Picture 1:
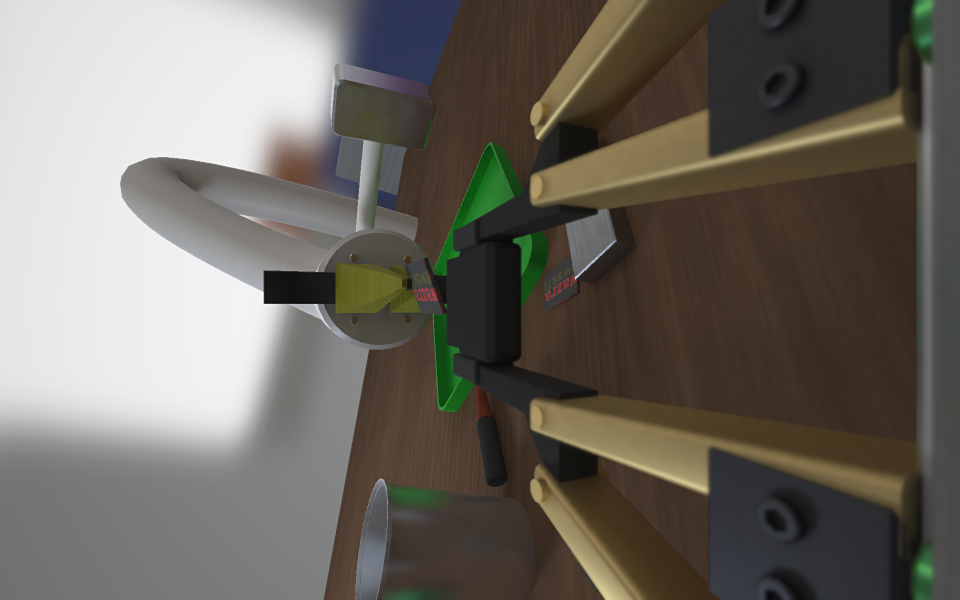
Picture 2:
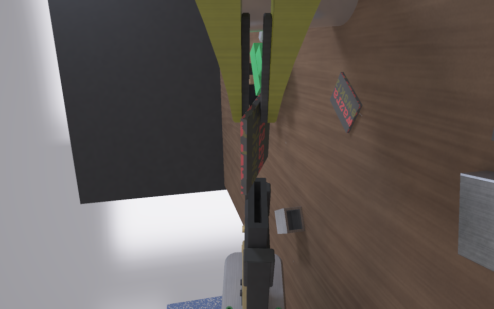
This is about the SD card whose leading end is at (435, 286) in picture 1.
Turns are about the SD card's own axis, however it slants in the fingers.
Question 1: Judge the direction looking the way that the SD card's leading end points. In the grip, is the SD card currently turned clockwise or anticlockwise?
Clockwise
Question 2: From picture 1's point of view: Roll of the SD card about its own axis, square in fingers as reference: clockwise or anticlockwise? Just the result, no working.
Anticlockwise
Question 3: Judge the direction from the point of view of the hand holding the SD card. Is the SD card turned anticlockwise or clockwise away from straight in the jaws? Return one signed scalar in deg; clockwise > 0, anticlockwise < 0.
+21
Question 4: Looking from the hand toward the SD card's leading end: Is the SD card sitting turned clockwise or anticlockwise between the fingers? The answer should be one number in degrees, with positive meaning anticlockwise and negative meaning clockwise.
-21
